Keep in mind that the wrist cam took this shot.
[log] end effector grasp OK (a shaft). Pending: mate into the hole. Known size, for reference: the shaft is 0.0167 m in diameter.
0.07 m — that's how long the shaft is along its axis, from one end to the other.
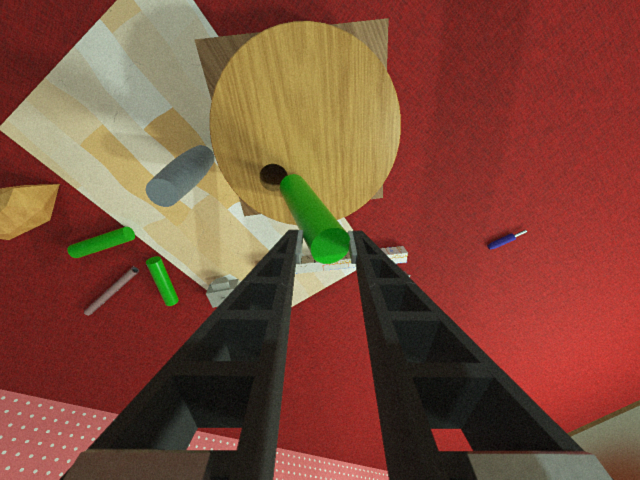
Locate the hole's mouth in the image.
x=273, y=178
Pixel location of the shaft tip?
x=293, y=187
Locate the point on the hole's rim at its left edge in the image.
x=259, y=176
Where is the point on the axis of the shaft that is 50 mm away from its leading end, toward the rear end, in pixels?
x=316, y=223
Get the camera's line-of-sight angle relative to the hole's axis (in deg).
18°
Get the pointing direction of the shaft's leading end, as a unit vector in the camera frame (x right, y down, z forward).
[-0.30, -0.50, 0.82]
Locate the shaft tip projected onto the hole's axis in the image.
x=273, y=178
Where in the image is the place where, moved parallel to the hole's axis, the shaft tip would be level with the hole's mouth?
x=293, y=186
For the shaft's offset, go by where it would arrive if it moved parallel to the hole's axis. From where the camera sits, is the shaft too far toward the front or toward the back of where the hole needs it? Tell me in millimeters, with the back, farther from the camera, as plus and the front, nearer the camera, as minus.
+5 mm
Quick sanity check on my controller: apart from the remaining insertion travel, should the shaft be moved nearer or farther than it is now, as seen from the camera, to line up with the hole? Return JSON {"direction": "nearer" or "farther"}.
{"direction": "nearer"}
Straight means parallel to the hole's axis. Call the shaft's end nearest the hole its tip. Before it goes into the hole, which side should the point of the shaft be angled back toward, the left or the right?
It should be angled back toward the right.
